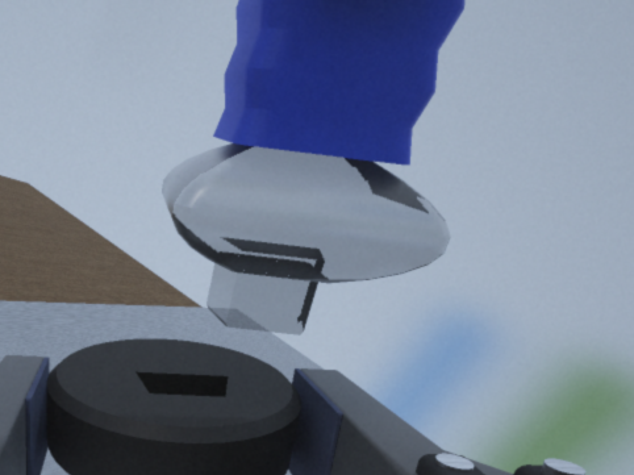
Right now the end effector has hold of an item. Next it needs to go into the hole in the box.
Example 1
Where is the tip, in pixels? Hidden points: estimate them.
(257, 321)
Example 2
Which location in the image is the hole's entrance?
(184, 384)
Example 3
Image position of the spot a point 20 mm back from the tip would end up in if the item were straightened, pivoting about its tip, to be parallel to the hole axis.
(275, 205)
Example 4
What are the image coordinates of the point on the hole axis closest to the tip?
(192, 304)
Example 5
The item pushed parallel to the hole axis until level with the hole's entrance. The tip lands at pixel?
(244, 407)
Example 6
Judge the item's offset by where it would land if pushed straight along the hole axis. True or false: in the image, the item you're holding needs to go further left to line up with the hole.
True
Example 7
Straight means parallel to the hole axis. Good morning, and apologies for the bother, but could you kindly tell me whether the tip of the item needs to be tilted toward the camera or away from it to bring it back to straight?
Toward
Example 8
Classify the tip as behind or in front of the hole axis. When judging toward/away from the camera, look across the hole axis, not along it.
in front
